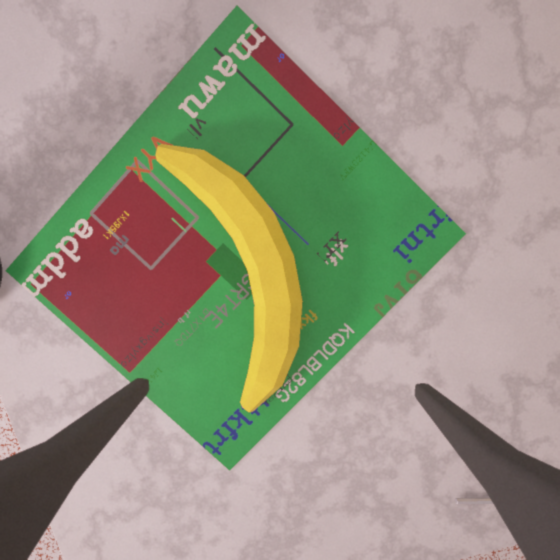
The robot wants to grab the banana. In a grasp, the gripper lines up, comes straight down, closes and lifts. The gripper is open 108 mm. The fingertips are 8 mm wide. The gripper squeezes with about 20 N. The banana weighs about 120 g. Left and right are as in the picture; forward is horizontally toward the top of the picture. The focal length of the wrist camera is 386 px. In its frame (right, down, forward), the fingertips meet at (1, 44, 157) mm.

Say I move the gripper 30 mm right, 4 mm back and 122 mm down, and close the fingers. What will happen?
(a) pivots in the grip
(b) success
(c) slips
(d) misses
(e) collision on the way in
b

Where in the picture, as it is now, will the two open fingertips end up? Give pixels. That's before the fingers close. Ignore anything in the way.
(250, 327) and (399, 329)

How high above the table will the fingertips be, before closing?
11 mm
